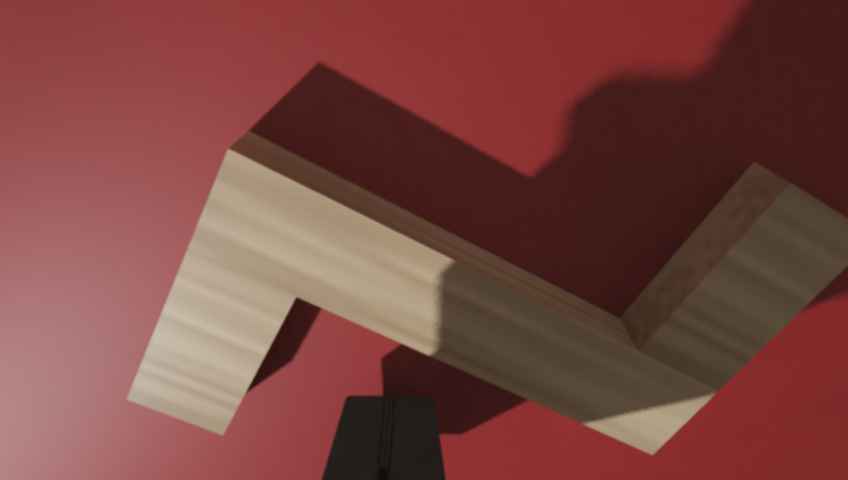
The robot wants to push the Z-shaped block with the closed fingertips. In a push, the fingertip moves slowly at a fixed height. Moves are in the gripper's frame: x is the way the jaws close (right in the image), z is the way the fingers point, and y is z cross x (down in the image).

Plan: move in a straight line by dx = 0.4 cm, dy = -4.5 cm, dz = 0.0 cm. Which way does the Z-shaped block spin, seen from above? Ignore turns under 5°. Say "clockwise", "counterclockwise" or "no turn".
clockwise
